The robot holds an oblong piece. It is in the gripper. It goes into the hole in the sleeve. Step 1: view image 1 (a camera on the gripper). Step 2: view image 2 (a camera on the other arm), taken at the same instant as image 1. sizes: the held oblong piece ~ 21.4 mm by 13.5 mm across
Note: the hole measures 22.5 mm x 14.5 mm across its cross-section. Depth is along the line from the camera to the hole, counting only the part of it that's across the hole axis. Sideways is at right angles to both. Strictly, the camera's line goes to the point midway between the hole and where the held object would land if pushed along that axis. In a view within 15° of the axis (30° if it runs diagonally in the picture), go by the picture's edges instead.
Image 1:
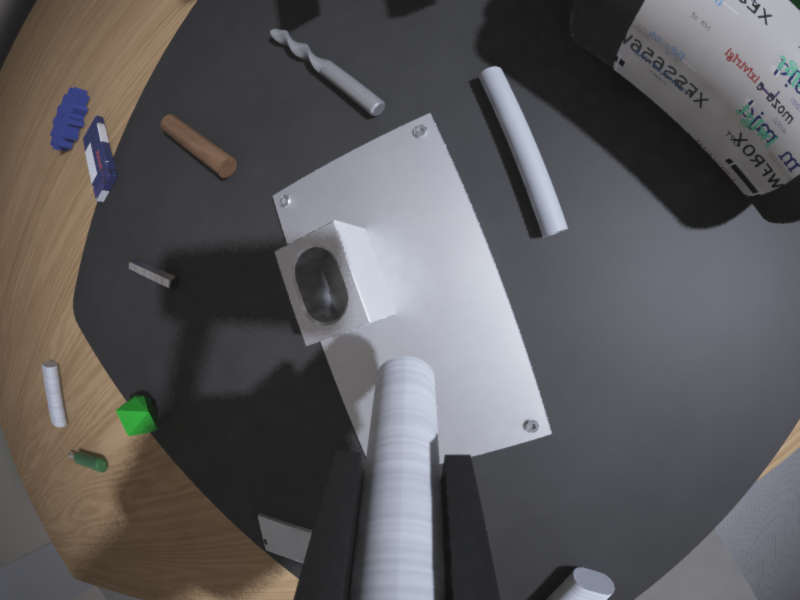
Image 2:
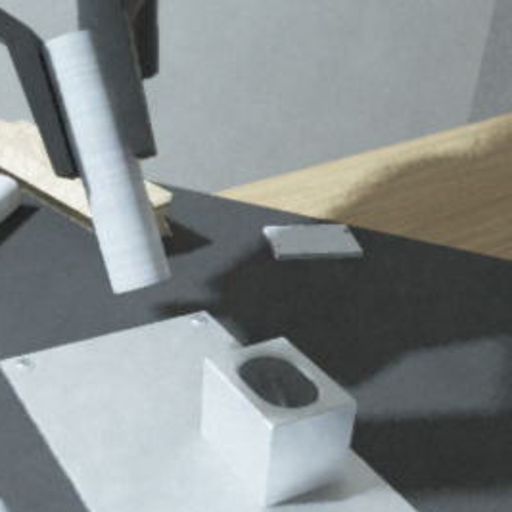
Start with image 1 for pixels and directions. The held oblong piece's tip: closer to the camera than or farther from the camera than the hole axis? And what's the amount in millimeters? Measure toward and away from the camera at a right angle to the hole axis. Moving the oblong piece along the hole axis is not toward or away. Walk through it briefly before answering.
Image 1: tip at (404, 392), hole at (318, 284)
Image 2: tip at (142, 283), hole at (278, 378)
Let g be the gap along the axis, d the offset away from image 1's camera, and s the offset downward in image 1
s ≈ 34.0 mm
In image 1 it looks -18.1 mm out along the axis: 0.49 g + 0.82 d - 0.28 s = -18.1
In image 2 it looks 19.6 mm out along the axis: 0.83 g + 0.33 d + 0.45 s = 19.6
Solving: g = 12.3 mm, d = -17.8 mm
Answer: 17.8 mm closer
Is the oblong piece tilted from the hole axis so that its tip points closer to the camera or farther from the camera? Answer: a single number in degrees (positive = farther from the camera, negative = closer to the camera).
4
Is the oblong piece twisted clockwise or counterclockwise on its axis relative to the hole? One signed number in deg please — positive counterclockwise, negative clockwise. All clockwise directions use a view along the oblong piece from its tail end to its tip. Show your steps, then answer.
Across its tip, its midline runs from (376, 391) to (433, 392)
Matched to the hole, that would run from (379, 400) to (431, 383)
So it's rolled about 26° clockwise
Answer: -26
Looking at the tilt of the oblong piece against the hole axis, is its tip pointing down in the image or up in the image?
up
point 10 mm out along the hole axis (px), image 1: (299, 286)
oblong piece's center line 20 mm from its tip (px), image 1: (402, 458)
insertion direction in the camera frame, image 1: [0.29, -0.07, 0.95]
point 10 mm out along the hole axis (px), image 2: (282, 341)
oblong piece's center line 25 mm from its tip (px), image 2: (112, 178)
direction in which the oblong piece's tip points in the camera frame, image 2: [0.26, 0.93, 0.27]
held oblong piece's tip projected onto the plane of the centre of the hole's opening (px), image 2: (143, 328)
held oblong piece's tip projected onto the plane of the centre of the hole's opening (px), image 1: (418, 378)
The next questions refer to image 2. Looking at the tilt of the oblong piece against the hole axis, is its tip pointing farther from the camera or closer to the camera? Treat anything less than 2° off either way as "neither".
closer
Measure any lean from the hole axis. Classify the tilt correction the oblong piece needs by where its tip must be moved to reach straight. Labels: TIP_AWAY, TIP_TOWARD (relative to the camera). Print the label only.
TIP_AWAY
